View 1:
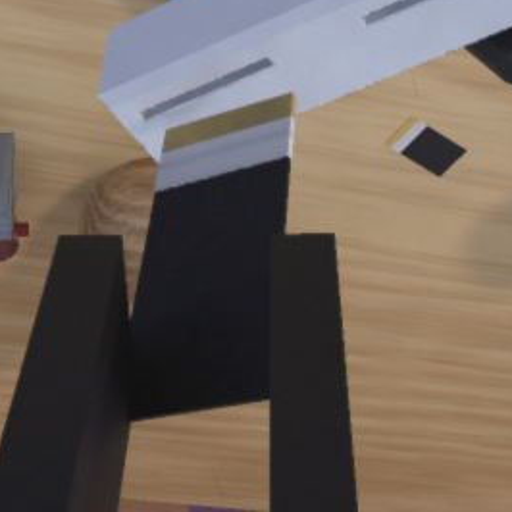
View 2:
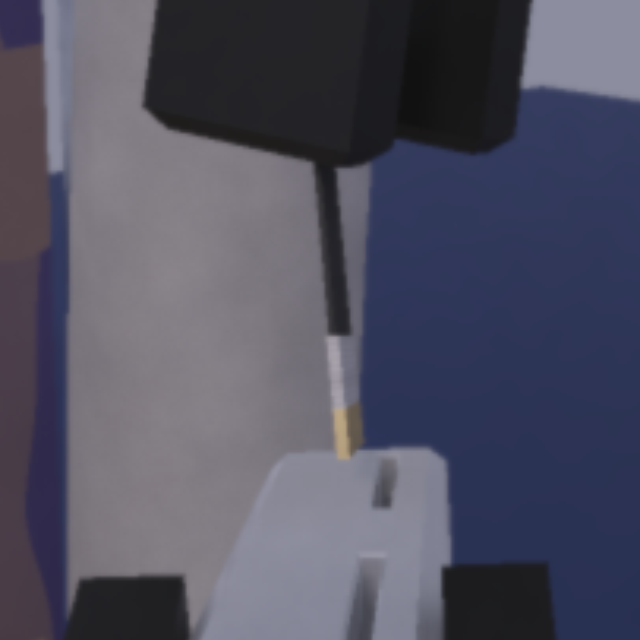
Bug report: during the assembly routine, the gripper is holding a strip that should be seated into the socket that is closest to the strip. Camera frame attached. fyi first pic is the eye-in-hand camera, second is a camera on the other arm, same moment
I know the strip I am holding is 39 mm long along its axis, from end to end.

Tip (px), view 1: [229, 113]
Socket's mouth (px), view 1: [204, 90]
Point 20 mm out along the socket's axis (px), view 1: [196, 208]
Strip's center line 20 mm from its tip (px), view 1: [211, 247]
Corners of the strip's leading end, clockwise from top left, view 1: [165, 129], [292, 91], [296, 95], [169, 133]
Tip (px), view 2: [351, 451]
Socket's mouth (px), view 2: [385, 479]
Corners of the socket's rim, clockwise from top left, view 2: [380, 454], [398, 454], [390, 507], [370, 508]
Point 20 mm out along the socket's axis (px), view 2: [375, 254]
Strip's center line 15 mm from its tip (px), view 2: [335, 279]
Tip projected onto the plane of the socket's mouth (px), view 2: [353, 486]
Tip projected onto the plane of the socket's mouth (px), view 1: [230, 96]
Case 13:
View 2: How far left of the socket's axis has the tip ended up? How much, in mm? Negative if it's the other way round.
3
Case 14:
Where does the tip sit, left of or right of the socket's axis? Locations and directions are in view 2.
Left
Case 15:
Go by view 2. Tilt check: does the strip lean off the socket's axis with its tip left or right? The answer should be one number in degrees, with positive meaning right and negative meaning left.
3.1
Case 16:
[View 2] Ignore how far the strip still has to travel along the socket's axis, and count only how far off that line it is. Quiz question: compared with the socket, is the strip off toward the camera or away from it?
Toward it
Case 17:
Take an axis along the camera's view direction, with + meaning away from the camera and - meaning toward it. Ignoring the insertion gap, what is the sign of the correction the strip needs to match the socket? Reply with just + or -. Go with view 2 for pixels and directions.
+
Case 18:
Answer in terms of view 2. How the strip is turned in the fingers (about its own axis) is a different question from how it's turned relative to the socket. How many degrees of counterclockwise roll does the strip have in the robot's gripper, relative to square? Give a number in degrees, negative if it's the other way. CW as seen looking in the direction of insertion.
29.0
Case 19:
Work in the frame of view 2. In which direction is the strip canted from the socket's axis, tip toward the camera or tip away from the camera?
Toward
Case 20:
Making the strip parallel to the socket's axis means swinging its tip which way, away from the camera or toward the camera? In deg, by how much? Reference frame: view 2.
Away, 7.9 deg
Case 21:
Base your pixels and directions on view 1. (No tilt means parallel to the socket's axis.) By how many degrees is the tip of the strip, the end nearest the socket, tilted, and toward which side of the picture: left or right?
4.4° to the right
